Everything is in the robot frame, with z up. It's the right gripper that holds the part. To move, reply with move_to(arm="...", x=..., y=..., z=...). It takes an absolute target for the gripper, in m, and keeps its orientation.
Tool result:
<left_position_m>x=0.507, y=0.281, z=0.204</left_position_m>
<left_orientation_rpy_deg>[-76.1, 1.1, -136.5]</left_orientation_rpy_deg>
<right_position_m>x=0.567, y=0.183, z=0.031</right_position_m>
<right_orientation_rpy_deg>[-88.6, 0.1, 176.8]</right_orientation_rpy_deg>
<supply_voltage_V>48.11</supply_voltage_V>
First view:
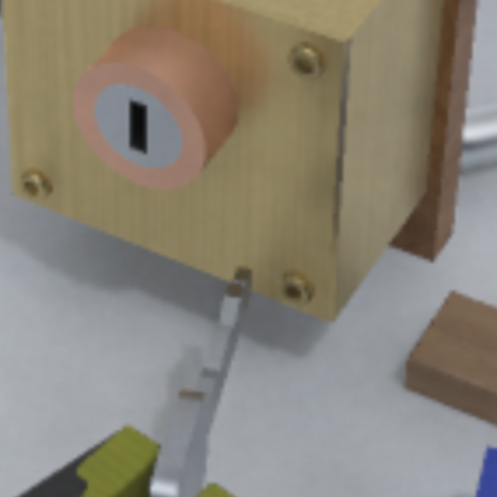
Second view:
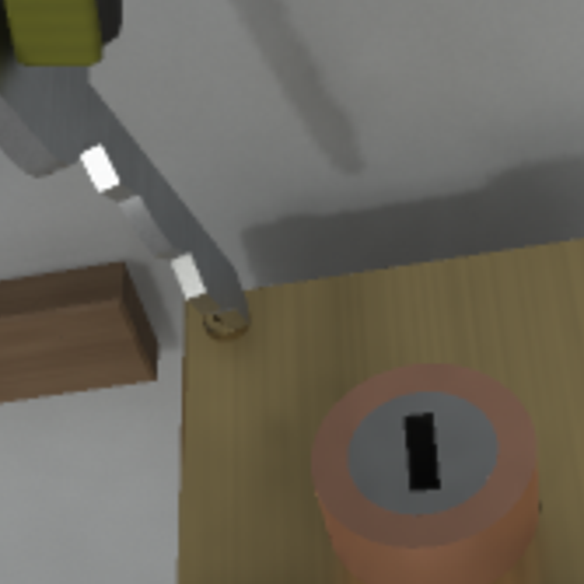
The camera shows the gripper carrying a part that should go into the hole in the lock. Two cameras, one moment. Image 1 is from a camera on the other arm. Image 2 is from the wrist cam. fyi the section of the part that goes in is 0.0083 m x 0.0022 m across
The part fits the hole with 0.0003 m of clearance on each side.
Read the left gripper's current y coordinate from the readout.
0.281

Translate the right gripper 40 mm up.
move_to(arm="right", x=0.567, y=0.183, z=0.071)

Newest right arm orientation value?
[-88.6, 0.1, 176.8]
